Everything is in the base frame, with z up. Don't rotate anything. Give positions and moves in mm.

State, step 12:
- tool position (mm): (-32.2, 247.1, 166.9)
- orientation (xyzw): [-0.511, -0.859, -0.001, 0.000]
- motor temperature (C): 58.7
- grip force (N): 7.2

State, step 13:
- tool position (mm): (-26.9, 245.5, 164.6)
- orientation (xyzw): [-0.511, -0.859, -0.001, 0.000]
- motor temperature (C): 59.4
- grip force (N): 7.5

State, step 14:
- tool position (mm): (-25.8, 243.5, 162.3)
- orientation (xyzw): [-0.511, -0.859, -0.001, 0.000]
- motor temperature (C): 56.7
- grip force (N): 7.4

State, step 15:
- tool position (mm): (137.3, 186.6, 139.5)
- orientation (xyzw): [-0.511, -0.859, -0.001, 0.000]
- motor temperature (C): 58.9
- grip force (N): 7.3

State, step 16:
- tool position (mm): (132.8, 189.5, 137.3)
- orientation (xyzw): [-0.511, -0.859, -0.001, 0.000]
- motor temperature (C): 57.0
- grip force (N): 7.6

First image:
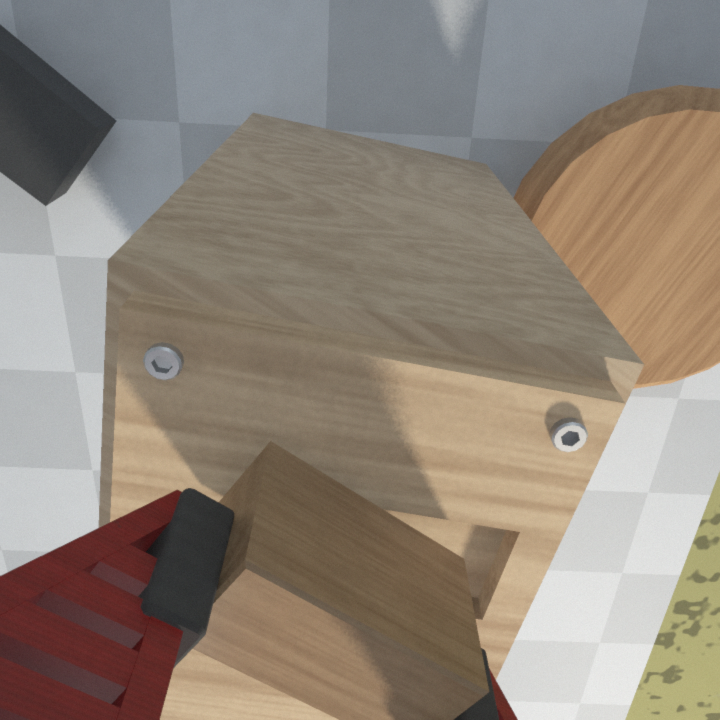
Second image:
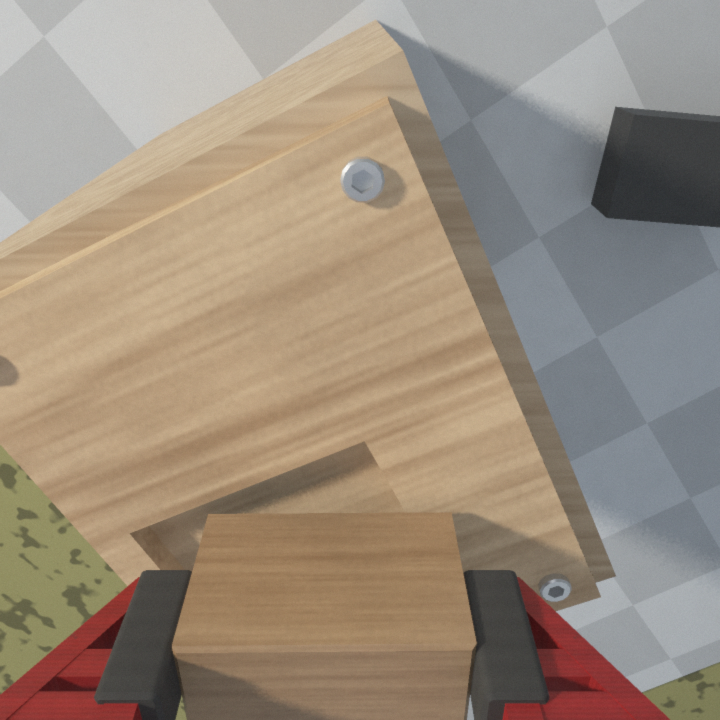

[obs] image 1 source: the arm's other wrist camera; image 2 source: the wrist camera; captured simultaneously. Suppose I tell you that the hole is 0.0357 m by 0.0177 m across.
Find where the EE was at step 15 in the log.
(137.3, 186.6, 139.5)
